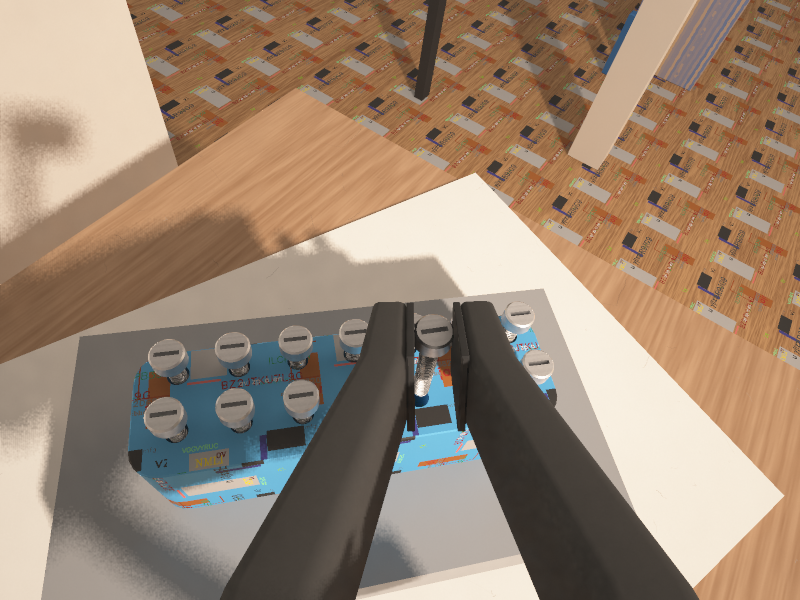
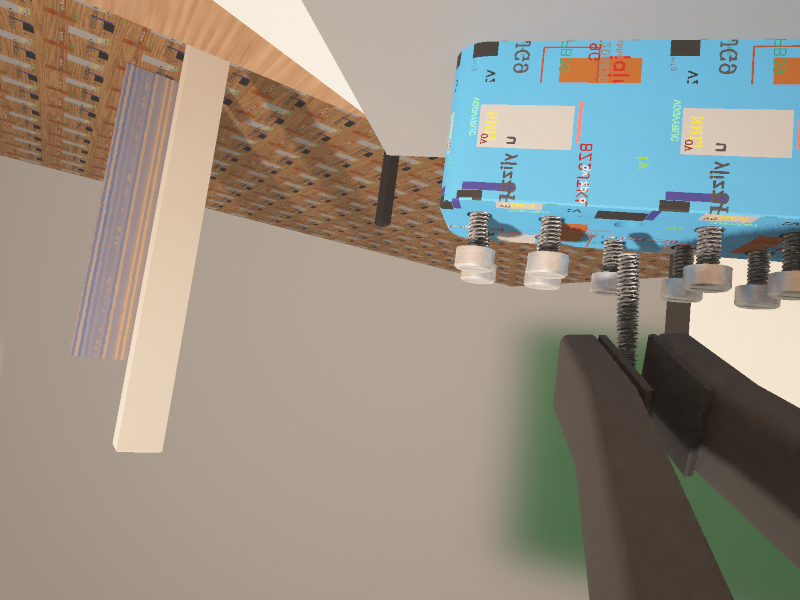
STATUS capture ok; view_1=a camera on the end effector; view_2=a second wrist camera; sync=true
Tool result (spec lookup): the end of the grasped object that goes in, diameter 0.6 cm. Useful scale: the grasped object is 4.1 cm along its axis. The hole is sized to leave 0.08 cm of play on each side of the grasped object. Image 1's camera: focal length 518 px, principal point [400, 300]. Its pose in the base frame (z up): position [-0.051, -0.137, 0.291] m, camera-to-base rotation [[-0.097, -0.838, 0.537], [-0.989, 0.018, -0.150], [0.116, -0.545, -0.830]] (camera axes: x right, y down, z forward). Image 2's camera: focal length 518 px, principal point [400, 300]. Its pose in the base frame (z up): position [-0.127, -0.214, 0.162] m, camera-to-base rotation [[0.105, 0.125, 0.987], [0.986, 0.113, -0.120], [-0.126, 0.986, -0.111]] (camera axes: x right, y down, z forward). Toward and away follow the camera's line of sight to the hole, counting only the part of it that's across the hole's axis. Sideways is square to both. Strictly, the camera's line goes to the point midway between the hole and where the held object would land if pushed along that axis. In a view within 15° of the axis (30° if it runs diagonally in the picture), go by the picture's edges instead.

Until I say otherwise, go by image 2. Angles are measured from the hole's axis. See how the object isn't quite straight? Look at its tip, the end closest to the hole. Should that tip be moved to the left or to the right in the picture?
Right
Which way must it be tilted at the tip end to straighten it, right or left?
right
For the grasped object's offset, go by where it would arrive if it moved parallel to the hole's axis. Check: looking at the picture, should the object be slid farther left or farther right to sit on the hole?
Farther left
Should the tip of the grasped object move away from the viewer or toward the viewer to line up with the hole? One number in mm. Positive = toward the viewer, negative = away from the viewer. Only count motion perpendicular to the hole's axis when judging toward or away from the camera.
-0.2
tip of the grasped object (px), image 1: [420, 388]
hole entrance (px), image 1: [418, 397]
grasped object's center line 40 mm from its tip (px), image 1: [434, 331]
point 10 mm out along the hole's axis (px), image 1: [422, 386]
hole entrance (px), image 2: [628, 224]
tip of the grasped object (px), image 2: [629, 254]
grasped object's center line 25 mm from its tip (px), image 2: [626, 345]
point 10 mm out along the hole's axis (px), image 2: [625, 259]
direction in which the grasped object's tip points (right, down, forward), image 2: [0.07, -0.99, 0.11]
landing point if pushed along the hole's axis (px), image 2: [631, 224]
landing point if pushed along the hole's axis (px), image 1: [416, 398]
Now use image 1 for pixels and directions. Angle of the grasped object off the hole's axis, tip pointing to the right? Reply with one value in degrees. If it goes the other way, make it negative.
3
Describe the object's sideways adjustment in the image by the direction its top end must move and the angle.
Right, 3°
